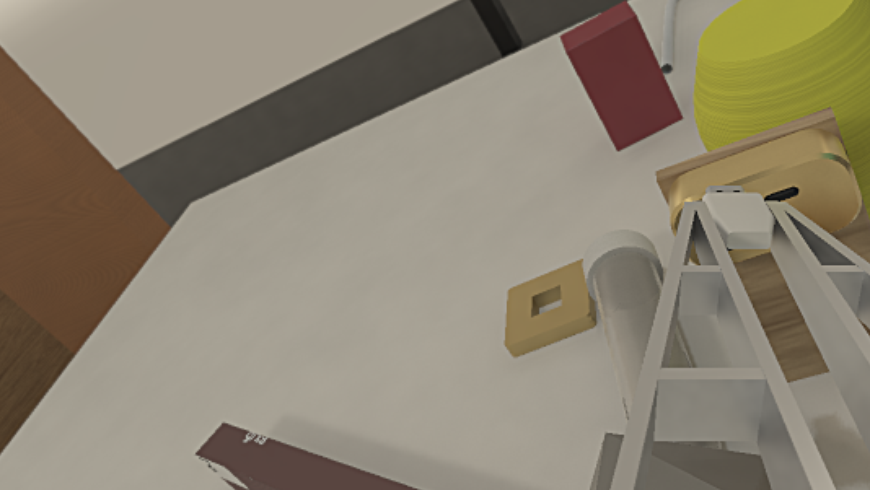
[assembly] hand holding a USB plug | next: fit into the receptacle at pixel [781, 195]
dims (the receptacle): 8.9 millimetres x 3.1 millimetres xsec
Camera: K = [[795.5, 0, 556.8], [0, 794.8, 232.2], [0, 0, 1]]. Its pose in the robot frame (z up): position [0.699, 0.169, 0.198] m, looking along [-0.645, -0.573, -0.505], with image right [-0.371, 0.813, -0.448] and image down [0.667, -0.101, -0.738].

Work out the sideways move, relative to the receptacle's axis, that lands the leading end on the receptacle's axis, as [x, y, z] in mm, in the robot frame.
[-3.0, 8.5, -22.7]

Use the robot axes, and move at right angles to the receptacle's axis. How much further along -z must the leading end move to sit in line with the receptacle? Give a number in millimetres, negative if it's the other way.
22.7

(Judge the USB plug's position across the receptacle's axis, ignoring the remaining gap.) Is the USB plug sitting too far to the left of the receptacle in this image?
Yes

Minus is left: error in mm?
-12.2 mm

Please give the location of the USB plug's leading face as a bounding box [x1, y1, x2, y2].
[705, 185, 743, 195]

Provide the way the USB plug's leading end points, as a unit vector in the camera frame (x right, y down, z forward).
[0.00, -0.44, 0.90]

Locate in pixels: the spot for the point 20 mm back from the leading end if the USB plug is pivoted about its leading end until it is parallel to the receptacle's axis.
(734, 247)

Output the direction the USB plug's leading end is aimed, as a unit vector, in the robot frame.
[-0.87, -0.47, -0.13]

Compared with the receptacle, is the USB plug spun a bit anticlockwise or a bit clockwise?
clockwise

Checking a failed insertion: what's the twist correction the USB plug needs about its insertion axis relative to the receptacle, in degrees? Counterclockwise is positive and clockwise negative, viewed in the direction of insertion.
26°

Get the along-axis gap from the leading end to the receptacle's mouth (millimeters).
23.7 mm

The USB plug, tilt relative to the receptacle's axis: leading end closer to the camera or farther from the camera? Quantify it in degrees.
Farther, 9°

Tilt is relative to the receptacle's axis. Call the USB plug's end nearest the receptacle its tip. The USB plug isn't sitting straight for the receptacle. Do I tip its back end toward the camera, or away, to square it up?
Away

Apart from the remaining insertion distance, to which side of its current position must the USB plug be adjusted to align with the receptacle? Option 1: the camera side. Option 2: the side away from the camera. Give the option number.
2

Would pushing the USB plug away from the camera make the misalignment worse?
No

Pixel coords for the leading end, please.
(724, 190)

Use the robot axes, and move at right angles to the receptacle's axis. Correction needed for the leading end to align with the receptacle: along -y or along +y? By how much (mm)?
+y, 8.5 mm

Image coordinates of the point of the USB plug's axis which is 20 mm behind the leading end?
(744, 231)

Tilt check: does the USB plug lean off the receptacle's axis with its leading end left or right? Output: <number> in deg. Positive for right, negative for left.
-7

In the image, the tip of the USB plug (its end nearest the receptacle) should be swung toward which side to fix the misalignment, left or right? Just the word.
right
